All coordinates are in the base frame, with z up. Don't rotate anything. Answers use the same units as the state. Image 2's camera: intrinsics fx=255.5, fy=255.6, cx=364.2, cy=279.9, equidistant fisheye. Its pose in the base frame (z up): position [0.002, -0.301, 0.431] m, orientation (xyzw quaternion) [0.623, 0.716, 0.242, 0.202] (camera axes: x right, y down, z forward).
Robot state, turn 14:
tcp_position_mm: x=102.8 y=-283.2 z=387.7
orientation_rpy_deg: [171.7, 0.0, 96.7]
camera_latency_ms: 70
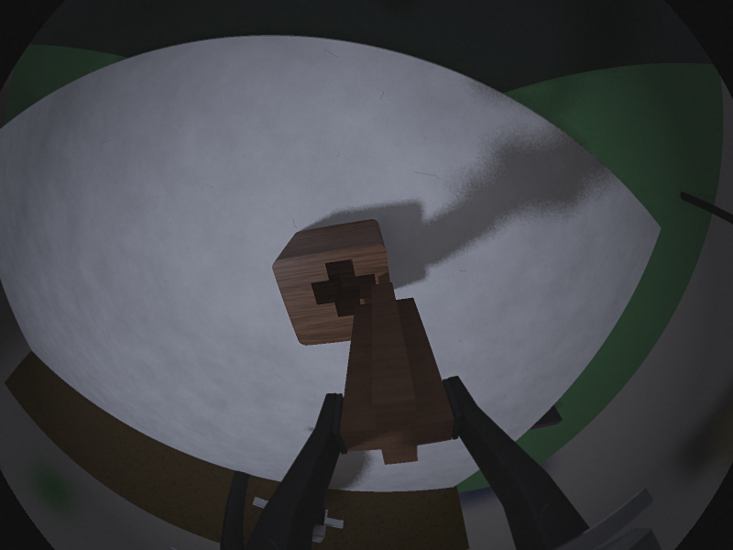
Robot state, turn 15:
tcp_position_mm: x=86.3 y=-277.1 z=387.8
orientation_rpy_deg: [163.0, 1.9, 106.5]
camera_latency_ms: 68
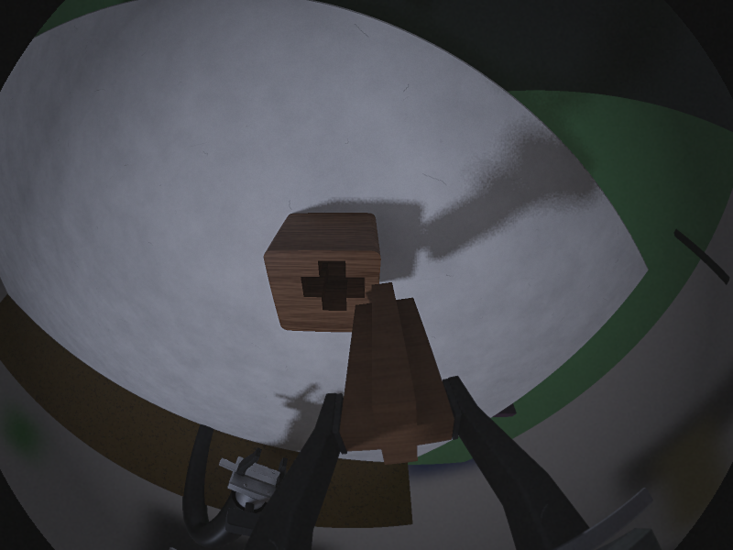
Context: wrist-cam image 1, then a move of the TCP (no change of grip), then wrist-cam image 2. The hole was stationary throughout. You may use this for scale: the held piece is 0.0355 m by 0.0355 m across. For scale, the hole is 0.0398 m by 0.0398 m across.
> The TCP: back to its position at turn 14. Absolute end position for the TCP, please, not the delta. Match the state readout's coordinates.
x=102.8 y=-283.2 z=387.7
